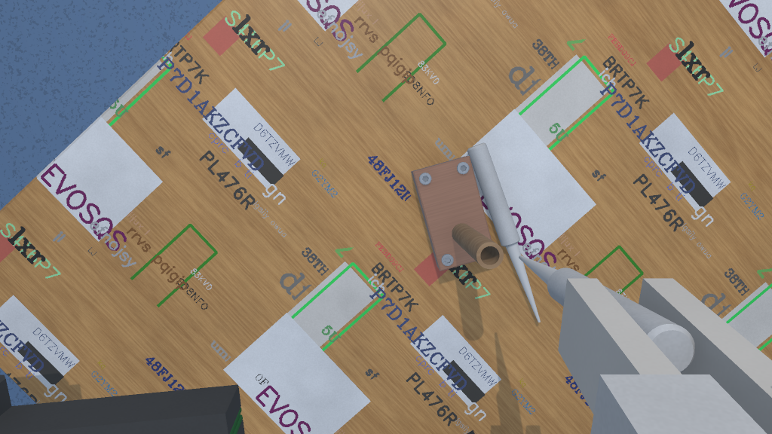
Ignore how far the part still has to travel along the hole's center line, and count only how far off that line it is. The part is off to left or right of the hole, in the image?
Right

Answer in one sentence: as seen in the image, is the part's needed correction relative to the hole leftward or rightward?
Its needed correction is leftward.

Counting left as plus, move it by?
12.3 mm
